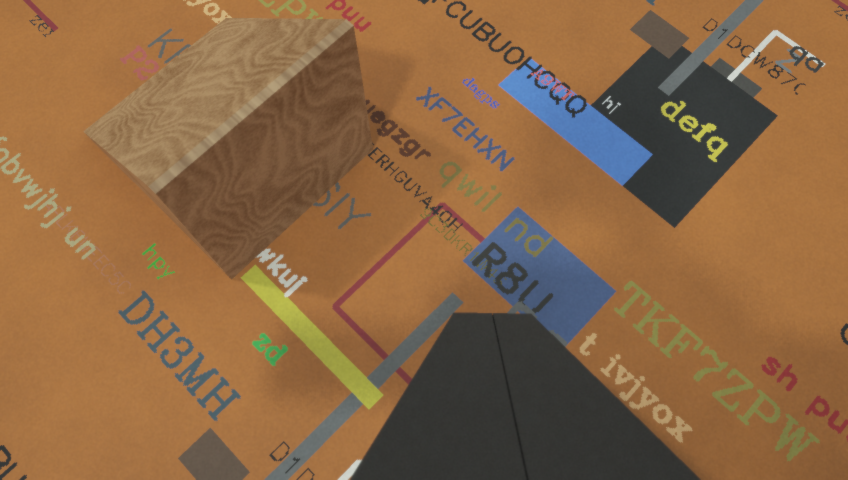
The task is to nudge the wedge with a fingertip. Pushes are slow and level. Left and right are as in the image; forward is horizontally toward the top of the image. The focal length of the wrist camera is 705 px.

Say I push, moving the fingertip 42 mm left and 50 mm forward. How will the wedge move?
It slides, and turns counterclockwise by about 10° (seen from above).
